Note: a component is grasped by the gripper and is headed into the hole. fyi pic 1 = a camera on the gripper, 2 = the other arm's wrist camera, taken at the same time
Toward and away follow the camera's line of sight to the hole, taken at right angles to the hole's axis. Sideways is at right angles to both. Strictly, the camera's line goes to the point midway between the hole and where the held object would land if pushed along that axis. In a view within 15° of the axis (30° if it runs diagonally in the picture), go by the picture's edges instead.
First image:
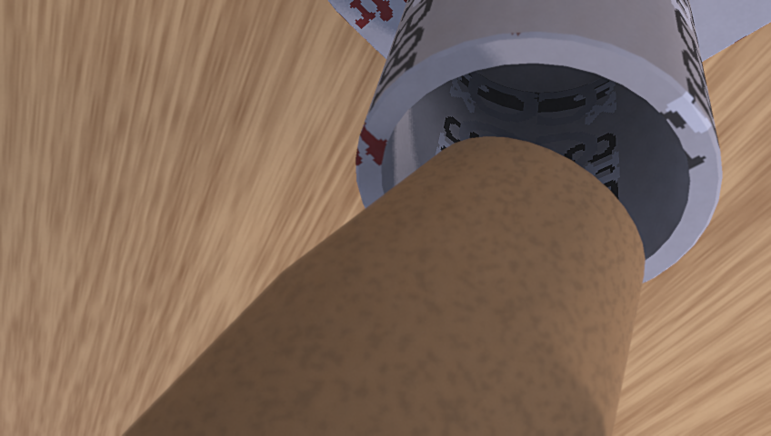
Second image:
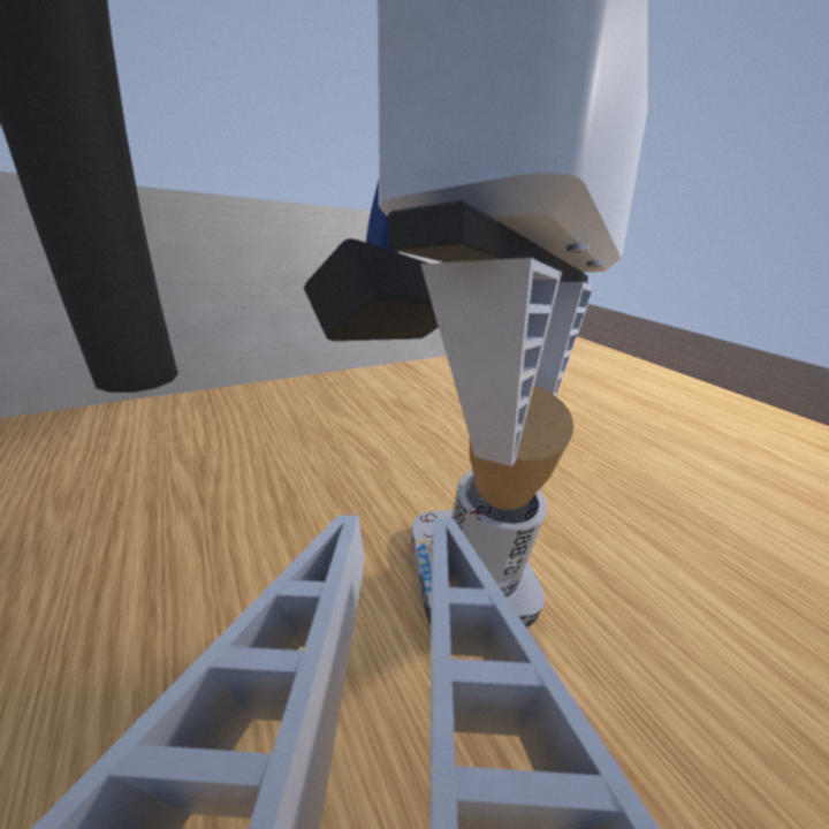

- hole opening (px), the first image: (528, 193)
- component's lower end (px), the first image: (524, 234)
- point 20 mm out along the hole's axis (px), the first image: (515, 344)
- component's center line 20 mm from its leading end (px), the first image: (426, 387)
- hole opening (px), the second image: (501, 494)
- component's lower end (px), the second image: (504, 483)
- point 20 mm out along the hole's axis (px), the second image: (511, 457)
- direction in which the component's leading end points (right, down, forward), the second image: [0.07, 0.67, 0.74]
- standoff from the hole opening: 0.64 cm
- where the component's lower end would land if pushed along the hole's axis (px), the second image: (500, 494)
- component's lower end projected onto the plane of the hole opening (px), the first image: (528, 192)

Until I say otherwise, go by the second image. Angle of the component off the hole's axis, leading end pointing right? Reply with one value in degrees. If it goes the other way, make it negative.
+1

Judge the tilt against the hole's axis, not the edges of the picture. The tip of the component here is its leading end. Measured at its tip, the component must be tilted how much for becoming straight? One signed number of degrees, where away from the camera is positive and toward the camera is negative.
-21°

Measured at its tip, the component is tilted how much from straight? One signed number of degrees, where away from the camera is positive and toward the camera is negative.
+21°

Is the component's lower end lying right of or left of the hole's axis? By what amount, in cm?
left, 0.01 cm
